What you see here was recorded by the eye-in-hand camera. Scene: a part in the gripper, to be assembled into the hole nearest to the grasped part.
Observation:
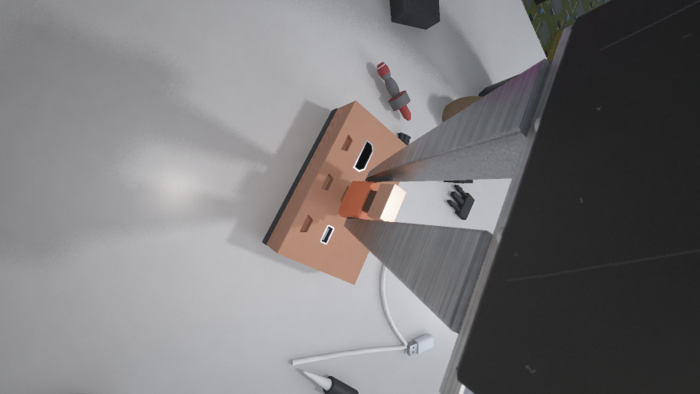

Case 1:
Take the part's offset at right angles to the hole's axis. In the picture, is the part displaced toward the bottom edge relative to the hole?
Yes
